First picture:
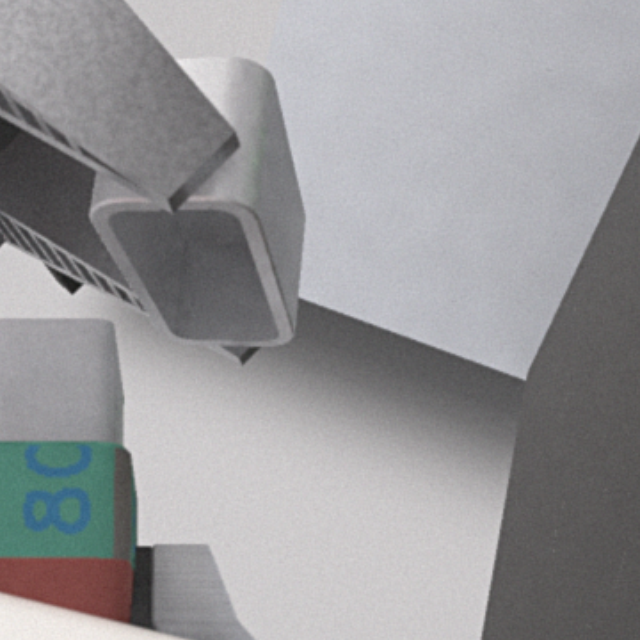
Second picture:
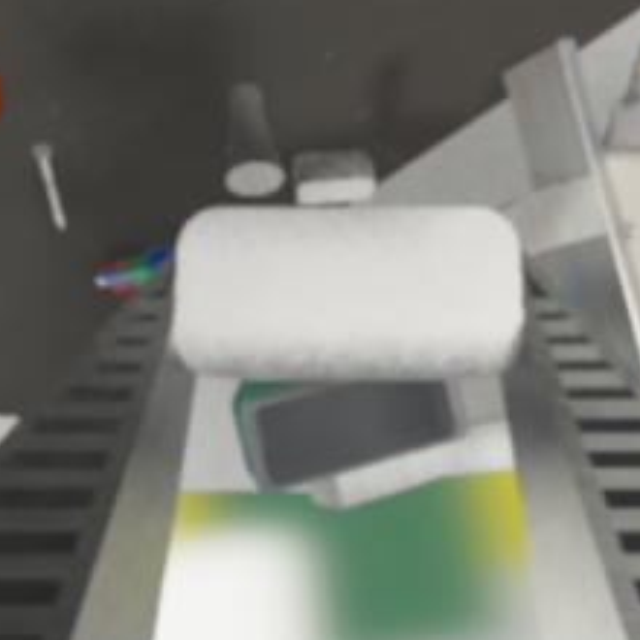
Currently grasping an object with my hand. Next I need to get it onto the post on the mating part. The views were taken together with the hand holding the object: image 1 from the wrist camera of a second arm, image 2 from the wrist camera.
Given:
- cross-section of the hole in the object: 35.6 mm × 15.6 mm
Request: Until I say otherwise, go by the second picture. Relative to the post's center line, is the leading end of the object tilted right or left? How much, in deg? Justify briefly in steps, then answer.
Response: Leading end at (348, 308)
10 mm back along its center line: (348, 299)
If it were straight, that would be at (356, 308)
The difference has a component of 7.9 px left
At about 7.82 px/mm, that's 7.9 / 7.82 = 1.0 mm
Its rear end leans asin(1.0 / 10) = 6° that way, so its leading end points right
So: right, 6°
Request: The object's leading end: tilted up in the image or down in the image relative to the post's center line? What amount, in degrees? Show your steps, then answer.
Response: Leading end at (348, 308)
10 mm back along its center line: (348, 299)
If it were straight, that would be at (356, 308)
The difference has a component of 8.3 px up in the image
At about 7.88 px/mm, that's 8.3 / 7.88 = 1.1 mm
Its rear end leans asin(1.1 / 10) = 6° that way, so its leading end points down in the image
So: down, 6°
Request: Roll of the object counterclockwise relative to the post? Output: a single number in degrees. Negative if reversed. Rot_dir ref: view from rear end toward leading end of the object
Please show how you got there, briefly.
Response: Across its leading end, its midline runs from (206, 308) to (490, 308)
Matched to the post, that would run from (210, 344) to (484, 273)
So it's rolled about 15° clockwise
So: -15
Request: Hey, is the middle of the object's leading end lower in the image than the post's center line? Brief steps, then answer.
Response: Leading end at (348, 308), post at (356, 422)
Gap along the axis ≈ 10.1 mm
Pushed straight on, it lands at (341, 309)
Its miss has a component of 113.4 px up in the image
Scale that way ≈ 6.56 px/mm
Offset = 113.4 / 6.56 = 17.3 mm
So: no
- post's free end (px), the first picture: (64, 364)
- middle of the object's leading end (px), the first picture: (201, 283)
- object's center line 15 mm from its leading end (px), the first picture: (214, 180)
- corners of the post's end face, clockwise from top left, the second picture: (236, 407), (450, 349), (472, 437), (258, 498)
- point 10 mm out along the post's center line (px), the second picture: (364, 433)
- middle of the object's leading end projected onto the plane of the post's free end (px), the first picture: (202, 359)
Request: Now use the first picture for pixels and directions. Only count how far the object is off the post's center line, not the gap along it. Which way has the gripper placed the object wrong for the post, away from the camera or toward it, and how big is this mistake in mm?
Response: Toward the camera, 2.7 mm.
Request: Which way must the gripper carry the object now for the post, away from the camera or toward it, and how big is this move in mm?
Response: Away from the camera, 2.7 mm.
